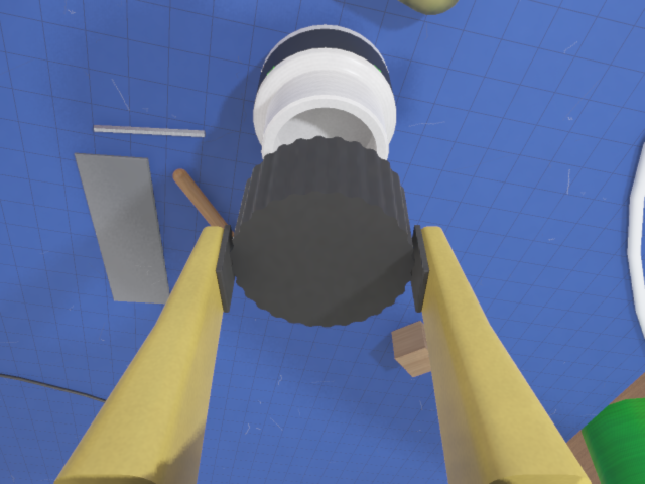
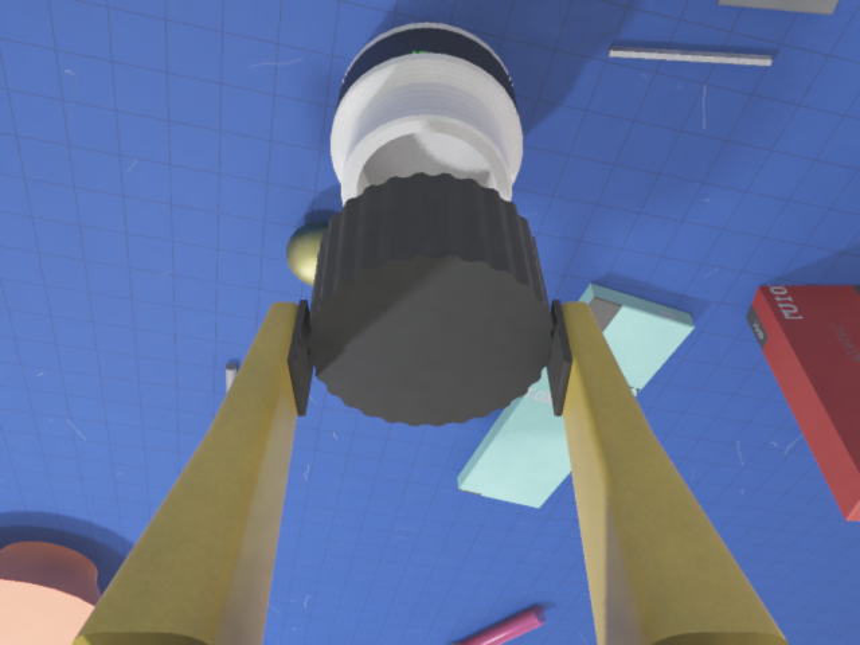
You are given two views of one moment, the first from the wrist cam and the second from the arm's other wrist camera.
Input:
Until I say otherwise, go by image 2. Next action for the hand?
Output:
It's lined up and straight, so guide it straight on.
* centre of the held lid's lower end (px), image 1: [324, 207]
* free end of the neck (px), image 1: [325, 154]
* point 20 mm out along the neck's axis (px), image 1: [325, 189]
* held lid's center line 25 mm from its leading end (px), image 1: [321, 263]
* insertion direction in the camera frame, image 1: [0.00, -0.68, 0.74]
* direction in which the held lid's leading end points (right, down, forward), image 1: [0.03, -0.65, 0.76]
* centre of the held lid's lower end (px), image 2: [427, 266]
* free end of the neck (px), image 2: [426, 196]
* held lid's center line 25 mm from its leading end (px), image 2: [430, 346]
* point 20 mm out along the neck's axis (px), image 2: [426, 242]
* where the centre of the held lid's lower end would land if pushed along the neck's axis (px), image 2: [427, 196]
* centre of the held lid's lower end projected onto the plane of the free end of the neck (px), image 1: [324, 154]
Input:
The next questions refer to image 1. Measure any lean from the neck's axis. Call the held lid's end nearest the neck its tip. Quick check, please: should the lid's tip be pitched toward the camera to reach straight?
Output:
Yes
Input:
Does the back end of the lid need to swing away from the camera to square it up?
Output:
Yes
